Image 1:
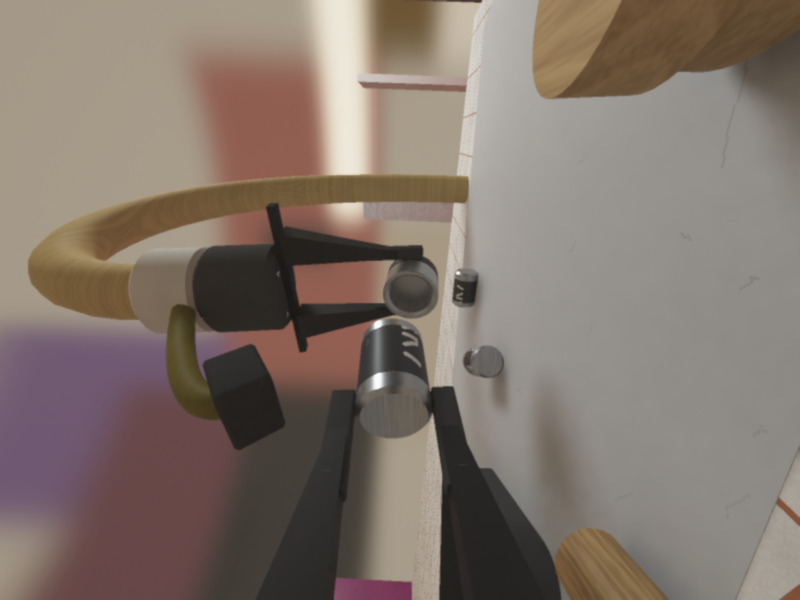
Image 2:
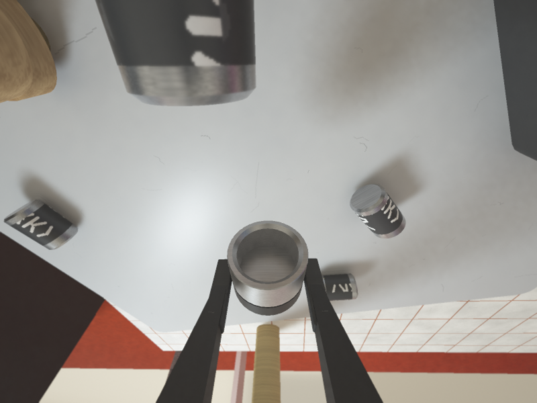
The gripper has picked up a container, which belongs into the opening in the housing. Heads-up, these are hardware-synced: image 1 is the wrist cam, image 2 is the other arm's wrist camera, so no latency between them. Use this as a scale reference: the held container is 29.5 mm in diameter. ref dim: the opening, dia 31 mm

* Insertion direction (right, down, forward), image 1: [0.10, -0.53, 0.84]
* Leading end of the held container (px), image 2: (197, 96)

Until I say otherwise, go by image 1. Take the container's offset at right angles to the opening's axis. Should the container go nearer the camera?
No

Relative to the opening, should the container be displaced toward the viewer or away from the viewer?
Away from the viewer
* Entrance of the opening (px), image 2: (267, 249)
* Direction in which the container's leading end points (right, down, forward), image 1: [-0.04, -0.53, 0.85]
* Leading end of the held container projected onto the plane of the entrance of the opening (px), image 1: (404, 274)
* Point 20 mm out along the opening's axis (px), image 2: (267, 222)
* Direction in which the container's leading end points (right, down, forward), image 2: [0.00, 0.83, 0.56]
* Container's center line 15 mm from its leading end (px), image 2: (183, 17)

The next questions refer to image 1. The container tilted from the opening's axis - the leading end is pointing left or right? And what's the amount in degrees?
Left, 8 degrees

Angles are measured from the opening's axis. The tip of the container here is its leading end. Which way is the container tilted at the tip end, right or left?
Left
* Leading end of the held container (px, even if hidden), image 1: (392, 340)
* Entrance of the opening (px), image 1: (410, 296)
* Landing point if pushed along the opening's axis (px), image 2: (231, 257)
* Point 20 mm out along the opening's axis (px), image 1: (408, 311)

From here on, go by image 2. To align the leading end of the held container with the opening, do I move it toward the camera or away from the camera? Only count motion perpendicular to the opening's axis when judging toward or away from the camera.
Away
